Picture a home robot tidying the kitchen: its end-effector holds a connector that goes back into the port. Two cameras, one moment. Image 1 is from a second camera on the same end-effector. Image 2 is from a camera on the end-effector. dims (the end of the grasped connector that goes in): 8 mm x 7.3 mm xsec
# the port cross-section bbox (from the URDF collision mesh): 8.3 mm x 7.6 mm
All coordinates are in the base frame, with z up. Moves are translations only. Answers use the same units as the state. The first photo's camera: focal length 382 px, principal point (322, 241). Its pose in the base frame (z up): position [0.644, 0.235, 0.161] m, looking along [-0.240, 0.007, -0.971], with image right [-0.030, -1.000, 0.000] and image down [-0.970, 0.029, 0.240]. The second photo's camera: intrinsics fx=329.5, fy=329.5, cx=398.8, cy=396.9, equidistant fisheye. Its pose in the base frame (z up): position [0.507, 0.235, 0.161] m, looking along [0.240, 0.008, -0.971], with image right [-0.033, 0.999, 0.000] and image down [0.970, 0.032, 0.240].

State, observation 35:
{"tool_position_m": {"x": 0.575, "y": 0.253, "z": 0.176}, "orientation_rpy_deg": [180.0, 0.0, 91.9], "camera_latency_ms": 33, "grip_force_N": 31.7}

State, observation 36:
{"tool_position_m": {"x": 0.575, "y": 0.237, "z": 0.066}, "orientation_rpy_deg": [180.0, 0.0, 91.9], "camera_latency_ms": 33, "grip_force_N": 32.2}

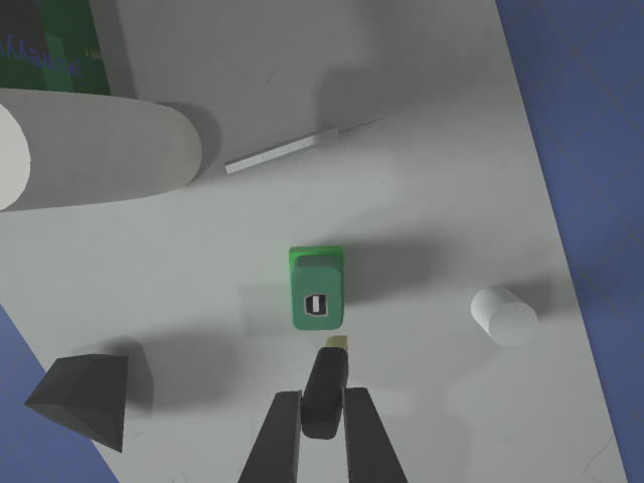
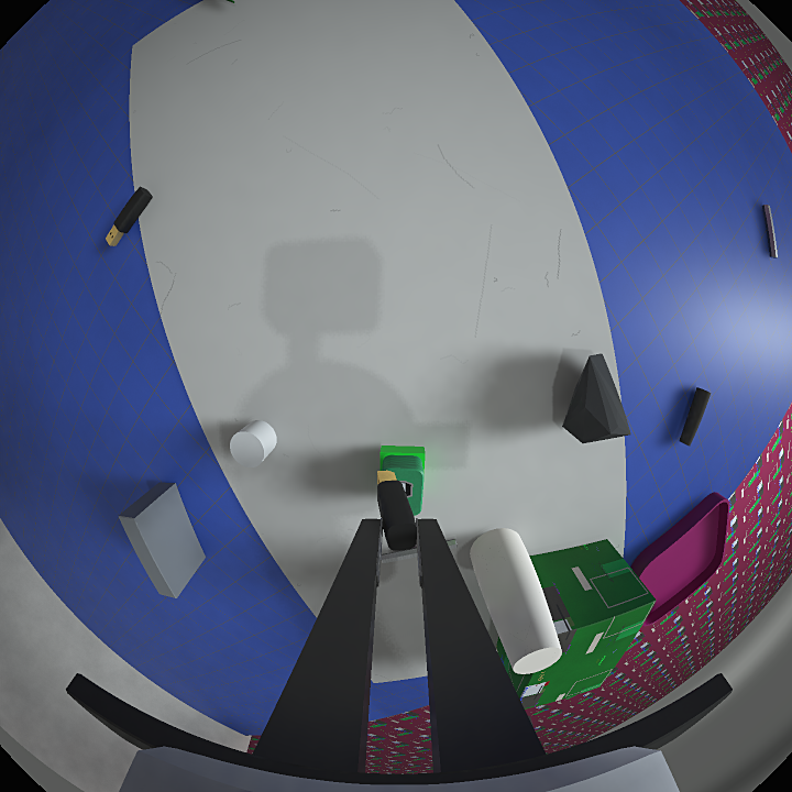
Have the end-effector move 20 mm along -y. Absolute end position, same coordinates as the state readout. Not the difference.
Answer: {"x": 0.575, "y": 0.217, "z": 0.066}
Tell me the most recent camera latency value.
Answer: 33 ms
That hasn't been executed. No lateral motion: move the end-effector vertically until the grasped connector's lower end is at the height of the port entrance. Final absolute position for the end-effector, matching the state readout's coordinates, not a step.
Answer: {"x": 0.575, "y": 0.237, "z": 0.056}
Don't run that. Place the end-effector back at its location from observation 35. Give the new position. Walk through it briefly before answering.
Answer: Now at {"x": 0.575, "y": 0.237, "z": 0.066}
Move by {"x": 0.000, "y": 0.016, "z": 0.110}
x: 0.575 + 0.000 = 0.575
y: 0.237 + 0.016 = 0.253
z: 0.066 + 0.110 = 0.176
=> {"x": 0.575, "y": 0.253, "z": 0.176}
